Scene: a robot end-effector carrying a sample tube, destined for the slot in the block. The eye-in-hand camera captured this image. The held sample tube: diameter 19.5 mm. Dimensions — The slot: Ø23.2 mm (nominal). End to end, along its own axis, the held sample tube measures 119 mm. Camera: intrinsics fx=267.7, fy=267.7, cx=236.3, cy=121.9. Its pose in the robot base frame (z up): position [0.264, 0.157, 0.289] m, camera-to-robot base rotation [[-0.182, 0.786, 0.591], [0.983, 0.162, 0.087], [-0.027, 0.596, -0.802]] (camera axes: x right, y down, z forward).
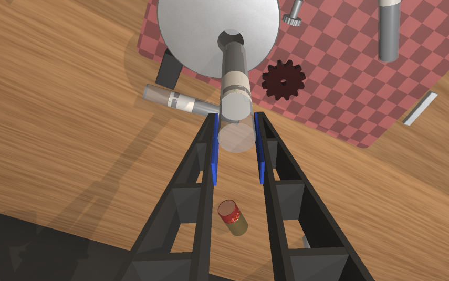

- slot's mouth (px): (230, 42)
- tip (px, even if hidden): (234, 52)
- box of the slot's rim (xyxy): [217, 29, 243, 54]
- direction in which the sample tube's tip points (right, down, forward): [-0.02, -0.58, 0.82]
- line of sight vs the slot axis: 20°
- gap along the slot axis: 9 mm
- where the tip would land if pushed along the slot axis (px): (234, 48)

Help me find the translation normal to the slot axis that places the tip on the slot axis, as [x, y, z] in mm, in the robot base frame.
[-4.9, -4.4, 0.0]

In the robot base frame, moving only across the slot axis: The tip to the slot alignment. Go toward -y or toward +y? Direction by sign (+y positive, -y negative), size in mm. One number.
-4

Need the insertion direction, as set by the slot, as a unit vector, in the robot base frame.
[0.00, 0.00, -1.00]

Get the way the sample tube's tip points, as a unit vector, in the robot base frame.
[0.03, -0.04, -1.00]

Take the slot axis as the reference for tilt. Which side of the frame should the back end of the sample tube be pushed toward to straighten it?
Left

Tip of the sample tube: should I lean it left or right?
Right.

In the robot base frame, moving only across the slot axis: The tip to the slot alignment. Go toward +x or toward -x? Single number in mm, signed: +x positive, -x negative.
-5

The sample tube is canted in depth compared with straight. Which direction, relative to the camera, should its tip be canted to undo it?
Toward the camera

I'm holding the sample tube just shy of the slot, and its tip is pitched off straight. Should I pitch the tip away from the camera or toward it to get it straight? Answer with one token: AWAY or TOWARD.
TOWARD

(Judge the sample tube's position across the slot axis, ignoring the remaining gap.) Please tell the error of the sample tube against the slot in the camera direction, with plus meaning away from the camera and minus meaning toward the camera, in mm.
+5 mm

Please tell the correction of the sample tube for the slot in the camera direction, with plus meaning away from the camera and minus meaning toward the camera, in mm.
-5 mm
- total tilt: 3°
